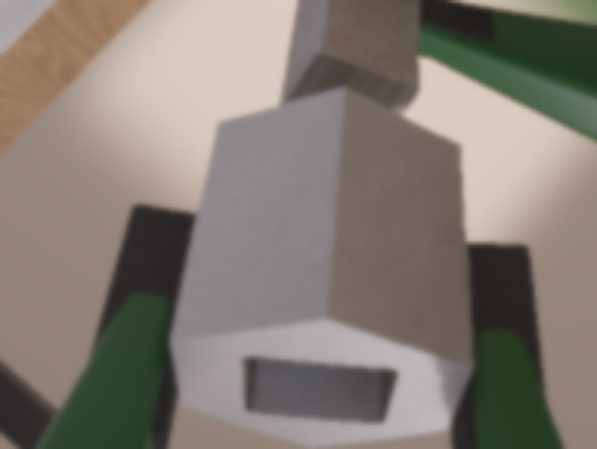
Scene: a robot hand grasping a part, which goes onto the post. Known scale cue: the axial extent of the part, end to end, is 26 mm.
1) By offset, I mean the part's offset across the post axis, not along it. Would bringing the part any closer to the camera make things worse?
No
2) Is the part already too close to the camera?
No
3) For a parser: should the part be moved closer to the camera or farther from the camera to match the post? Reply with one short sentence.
It should be moved closer to the camera.
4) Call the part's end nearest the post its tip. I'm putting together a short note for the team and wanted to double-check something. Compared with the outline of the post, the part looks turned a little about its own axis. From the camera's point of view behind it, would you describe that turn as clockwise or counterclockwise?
Counterclockwise
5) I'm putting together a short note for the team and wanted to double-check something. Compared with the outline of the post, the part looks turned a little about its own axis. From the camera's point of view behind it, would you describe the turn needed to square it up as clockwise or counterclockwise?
Clockwise
